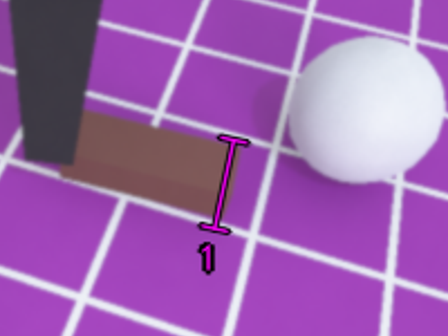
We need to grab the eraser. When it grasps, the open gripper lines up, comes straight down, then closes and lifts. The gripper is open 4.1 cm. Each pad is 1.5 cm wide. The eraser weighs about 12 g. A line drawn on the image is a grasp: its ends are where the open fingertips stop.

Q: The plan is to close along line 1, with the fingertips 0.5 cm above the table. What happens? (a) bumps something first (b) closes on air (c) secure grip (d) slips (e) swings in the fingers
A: c
